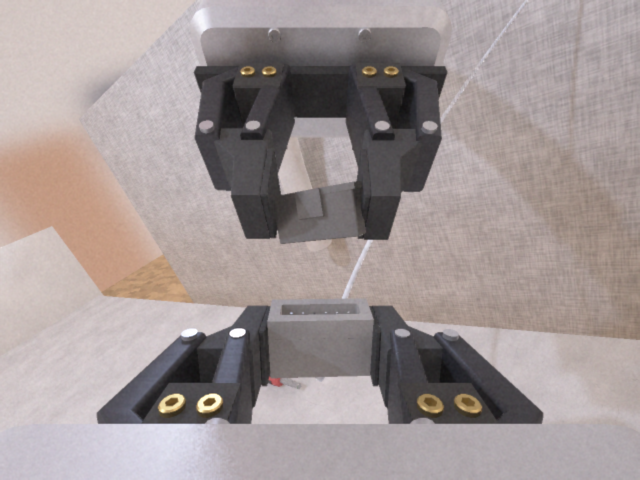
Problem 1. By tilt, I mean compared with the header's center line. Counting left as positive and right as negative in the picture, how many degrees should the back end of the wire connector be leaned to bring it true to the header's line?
-10°
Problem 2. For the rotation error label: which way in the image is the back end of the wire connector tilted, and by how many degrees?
Left, 10°
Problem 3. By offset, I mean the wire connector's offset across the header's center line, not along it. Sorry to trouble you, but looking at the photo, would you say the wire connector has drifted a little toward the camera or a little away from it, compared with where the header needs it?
toward
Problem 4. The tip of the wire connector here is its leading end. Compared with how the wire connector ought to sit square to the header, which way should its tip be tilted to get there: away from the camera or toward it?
Away from the camera
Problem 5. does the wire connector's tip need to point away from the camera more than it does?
yes
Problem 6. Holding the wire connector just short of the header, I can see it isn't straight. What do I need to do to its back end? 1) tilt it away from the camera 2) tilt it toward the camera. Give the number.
2
